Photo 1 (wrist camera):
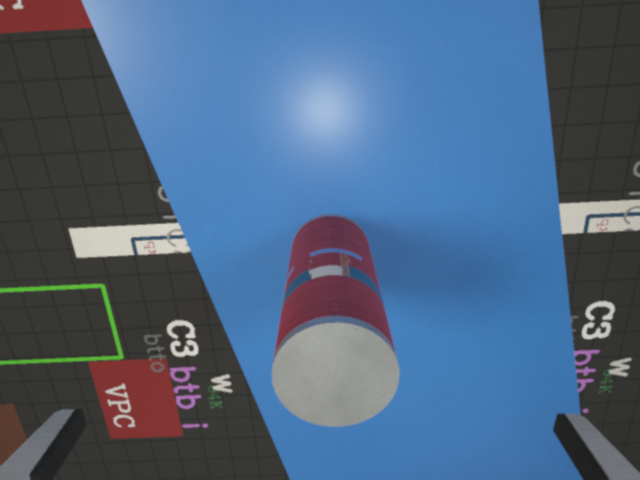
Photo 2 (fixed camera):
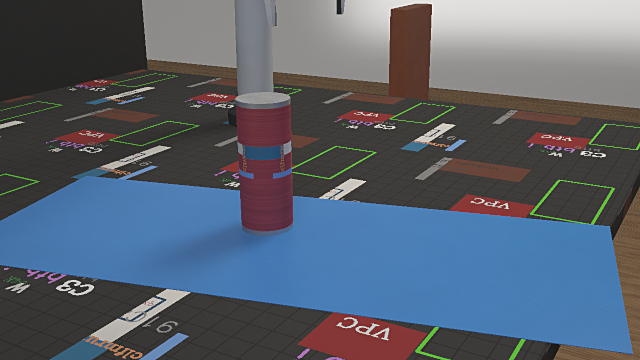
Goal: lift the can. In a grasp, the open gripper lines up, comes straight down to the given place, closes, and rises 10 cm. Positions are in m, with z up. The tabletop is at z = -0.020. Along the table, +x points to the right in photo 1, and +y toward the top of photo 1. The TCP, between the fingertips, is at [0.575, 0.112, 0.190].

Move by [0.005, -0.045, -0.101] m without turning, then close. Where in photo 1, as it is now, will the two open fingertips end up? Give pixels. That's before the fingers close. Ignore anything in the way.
[222, 330] and [443, 332]

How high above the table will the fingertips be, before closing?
0.109 m

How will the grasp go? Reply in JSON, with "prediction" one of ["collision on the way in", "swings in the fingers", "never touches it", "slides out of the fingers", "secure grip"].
{"prediction": "secure grip"}

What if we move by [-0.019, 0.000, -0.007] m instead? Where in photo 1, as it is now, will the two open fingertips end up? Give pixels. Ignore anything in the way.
[18, 394] and [457, 398]

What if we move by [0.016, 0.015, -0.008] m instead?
[163, 338] and [624, 342]

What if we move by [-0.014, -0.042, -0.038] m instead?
[124, 431] and [433, 434]

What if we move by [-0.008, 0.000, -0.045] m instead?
[131, 309] and [460, 312]

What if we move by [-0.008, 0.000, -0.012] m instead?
[77, 380] and [497, 384]
